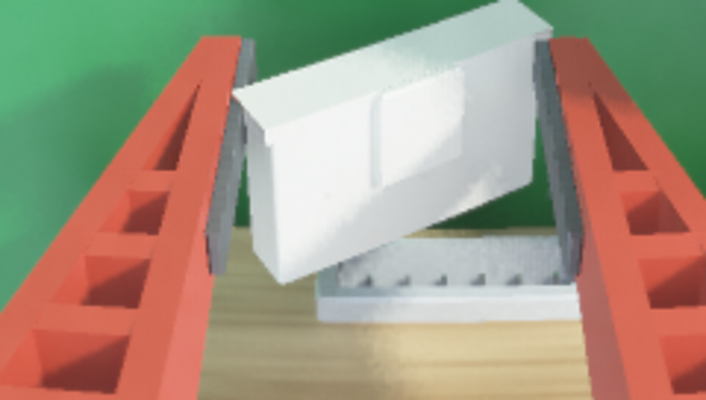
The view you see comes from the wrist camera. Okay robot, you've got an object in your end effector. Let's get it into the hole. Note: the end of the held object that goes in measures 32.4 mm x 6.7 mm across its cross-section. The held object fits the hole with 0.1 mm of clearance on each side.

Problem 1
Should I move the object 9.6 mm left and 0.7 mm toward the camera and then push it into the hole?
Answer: Not yet. That move goes the wrong way. Tilt the object's tail end 2 deg away from the camera, pivoting on its leading end. Twist it 32 deg clockwise, as seen from its tail end. Move the object 9.6 mm right and 0.7 mm toward the camera. Then slide it straight in.

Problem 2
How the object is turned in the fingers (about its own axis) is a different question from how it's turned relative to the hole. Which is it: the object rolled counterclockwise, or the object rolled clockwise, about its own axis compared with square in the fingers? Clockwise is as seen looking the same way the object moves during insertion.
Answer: counterclockwise
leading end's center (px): (397, 217)
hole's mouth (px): (482, 266)
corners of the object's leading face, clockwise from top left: (251, 249), (499, 152), (533, 183), (280, 287)
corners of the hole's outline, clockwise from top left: (337, 247), (622, 242), (630, 282), (335, 287)
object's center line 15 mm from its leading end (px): (397, 110)
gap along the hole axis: 6.5 mm
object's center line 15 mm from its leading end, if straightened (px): (397, 106)
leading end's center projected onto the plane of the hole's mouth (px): (396, 260)
